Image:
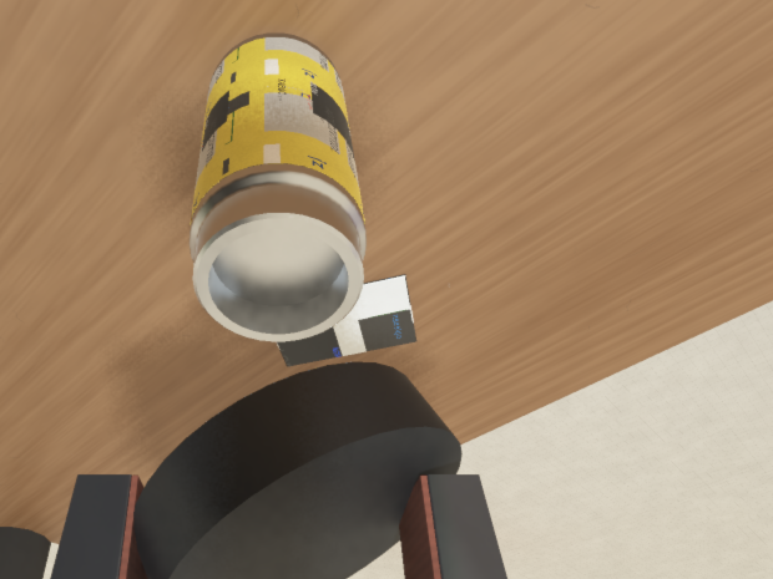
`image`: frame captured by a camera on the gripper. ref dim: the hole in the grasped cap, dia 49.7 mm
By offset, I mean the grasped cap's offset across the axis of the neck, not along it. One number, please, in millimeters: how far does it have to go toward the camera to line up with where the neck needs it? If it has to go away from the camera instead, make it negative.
-23.4 mm

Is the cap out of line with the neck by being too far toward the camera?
Yes

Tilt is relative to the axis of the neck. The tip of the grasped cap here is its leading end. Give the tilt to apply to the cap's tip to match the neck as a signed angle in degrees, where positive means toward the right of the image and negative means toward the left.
+26°

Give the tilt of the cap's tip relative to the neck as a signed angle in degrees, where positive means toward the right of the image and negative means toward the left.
-26°
